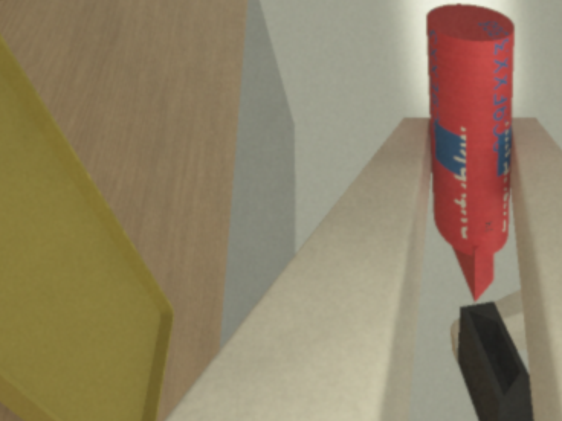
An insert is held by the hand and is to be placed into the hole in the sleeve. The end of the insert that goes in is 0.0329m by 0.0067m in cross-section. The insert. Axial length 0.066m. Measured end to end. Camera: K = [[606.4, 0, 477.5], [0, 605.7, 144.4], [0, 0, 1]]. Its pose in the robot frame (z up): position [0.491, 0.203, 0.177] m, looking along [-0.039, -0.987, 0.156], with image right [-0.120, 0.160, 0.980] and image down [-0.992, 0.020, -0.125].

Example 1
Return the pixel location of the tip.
[470, 262]
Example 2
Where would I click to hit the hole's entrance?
[496, 347]
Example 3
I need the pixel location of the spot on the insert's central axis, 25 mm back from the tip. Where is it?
[470, 182]
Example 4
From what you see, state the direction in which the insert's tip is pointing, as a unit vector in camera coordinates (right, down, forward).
[0.00, 0.89, 0.46]
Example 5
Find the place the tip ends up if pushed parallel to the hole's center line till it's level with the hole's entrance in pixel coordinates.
[465, 342]
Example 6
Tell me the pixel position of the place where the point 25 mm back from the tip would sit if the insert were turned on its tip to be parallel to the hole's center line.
[475, 181]
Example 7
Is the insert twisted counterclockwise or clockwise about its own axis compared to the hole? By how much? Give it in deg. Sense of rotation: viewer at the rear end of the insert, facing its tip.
1 degree clockwise
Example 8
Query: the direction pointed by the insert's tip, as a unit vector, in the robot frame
[-0.90, -0.44, -0.04]
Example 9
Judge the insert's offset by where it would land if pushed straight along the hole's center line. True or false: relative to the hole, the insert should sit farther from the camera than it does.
False
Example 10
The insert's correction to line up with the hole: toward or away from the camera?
Toward
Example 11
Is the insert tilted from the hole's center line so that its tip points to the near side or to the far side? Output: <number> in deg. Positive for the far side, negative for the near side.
1
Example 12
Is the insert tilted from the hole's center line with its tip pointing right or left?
Right
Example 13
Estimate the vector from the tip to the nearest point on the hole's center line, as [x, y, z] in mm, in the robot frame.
[-2.1, 2.5, 8.3]
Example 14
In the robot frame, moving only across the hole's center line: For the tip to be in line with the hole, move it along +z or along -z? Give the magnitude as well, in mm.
8 mm +z
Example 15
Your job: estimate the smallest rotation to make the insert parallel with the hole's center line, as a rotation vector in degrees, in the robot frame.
[1, -3, 0]
